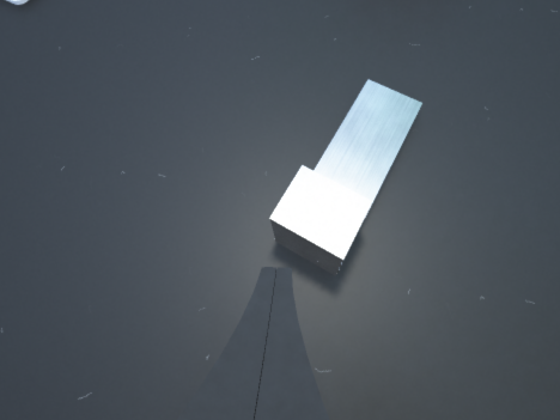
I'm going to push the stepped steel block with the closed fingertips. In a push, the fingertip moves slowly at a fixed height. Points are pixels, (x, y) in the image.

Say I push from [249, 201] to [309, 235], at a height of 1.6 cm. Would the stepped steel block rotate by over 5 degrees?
Yes
